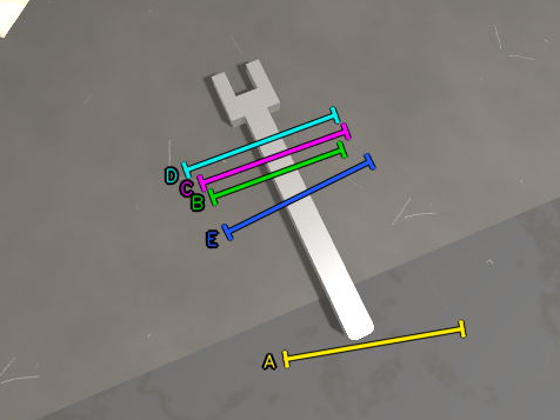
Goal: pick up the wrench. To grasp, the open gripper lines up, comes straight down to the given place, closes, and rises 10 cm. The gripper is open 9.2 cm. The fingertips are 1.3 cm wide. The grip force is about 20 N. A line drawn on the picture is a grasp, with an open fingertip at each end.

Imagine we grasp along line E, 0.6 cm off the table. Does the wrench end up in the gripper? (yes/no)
yes
